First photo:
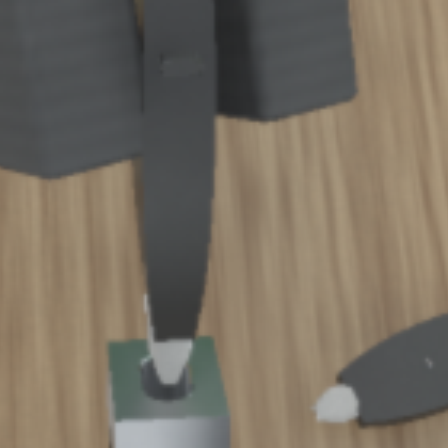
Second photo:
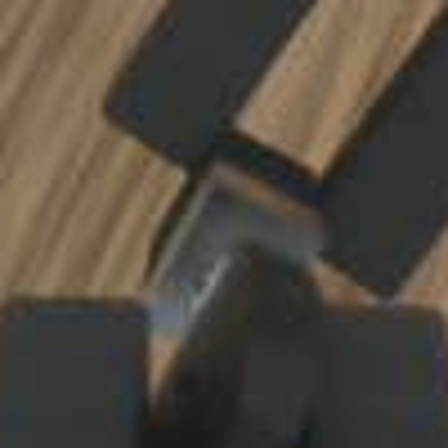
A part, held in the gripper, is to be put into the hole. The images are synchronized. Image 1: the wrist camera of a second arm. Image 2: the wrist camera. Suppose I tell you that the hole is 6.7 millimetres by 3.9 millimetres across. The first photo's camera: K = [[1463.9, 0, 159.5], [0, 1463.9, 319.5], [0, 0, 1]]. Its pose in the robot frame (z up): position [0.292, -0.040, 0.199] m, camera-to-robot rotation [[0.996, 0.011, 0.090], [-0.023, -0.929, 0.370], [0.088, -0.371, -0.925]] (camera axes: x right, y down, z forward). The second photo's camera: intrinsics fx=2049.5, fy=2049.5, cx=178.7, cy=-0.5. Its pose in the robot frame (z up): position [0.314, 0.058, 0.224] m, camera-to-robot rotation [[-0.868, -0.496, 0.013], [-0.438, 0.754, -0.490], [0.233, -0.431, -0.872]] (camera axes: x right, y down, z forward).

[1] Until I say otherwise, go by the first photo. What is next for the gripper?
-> It's lined up and straight, so guide it straight in.
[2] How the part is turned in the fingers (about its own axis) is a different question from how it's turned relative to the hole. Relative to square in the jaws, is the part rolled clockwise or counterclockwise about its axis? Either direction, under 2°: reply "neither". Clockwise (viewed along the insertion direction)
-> Clockwise
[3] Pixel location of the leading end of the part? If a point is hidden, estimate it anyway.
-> (168, 375)
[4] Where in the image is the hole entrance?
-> (166, 377)
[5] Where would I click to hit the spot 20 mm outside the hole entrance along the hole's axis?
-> (166, 153)
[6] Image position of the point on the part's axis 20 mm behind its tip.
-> (169, 151)
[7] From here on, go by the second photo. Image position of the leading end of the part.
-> (228, 280)
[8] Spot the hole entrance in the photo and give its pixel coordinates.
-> (231, 281)
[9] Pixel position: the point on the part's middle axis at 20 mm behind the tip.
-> (227, 369)
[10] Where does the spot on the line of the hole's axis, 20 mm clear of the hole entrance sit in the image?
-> (230, 369)
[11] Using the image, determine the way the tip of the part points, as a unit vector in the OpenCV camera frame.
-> [0.03, -0.14, 0.99]
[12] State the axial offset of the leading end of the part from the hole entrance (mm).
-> 0.2 mm
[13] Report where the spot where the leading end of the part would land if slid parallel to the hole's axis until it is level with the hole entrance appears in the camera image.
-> (228, 280)
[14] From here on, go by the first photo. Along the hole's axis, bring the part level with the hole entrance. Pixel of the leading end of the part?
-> (168, 377)
